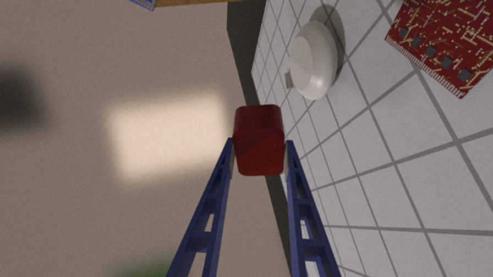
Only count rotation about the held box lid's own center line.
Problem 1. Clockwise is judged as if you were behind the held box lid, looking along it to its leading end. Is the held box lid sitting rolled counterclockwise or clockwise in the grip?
Counterclockwise

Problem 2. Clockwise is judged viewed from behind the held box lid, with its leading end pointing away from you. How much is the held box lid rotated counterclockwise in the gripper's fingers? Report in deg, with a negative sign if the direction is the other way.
4.8
